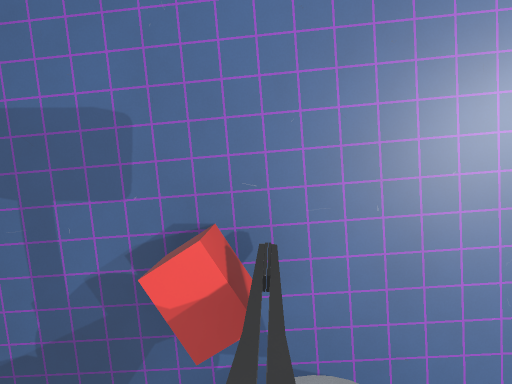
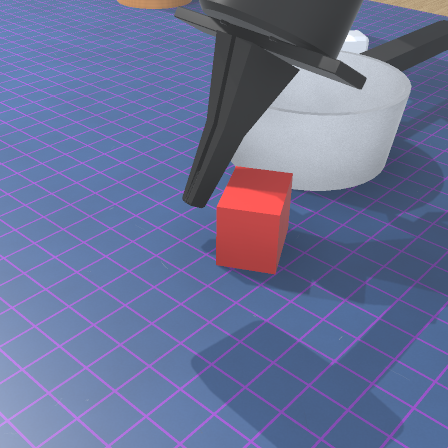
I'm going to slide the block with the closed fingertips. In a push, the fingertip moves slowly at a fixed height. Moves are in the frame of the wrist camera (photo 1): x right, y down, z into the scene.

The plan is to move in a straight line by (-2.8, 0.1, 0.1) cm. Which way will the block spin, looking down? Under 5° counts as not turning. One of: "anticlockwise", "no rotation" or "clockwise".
anticlockwise

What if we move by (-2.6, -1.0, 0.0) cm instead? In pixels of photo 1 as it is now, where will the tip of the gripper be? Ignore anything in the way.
(207, 227)

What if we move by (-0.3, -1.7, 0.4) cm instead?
(260, 210)
